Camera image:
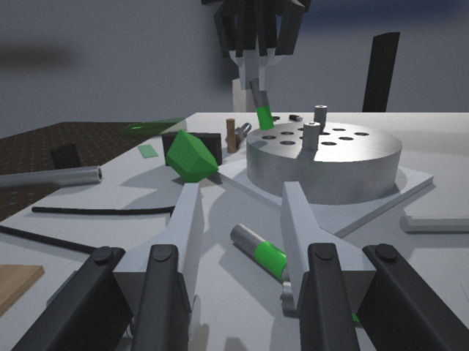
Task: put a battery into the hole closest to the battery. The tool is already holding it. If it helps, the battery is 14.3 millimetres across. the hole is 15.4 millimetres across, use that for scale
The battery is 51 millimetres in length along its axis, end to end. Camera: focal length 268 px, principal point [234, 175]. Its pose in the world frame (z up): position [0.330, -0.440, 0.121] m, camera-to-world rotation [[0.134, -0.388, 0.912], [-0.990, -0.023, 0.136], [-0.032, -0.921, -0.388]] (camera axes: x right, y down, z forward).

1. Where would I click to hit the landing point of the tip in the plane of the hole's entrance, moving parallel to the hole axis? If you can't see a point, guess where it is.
[267, 138]
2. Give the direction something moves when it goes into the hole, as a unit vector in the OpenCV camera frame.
[0.03, 0.92, 0.39]
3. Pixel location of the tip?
[267, 128]
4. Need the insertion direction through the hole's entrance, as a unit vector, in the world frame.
[0.00, 0.00, -1.00]
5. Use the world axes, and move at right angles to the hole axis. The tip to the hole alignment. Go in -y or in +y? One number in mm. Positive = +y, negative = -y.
-2
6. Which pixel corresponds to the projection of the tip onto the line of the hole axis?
[269, 128]
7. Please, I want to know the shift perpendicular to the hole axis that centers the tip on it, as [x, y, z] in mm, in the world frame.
[2.9, -1.5, 0.0]
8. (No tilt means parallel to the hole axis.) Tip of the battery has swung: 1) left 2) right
2
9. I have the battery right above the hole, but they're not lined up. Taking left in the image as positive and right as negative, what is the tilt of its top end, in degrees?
14°
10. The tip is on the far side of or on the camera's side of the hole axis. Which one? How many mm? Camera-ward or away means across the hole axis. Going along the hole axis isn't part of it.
Hard to tell from this view: probably between 13 mm to the camera's side and 5 mm to the far side. I'd look again from closer, or from another side.
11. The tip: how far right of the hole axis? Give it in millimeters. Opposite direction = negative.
-2
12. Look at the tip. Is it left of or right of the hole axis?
left
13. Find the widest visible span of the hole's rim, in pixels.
15
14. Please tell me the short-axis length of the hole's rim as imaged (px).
4
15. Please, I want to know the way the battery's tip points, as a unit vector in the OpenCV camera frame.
[0.26, 0.93, 0.27]
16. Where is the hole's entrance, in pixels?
[268, 137]
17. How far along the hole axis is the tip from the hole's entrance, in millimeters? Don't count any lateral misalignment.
10 mm
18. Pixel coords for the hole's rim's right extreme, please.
[276, 137]
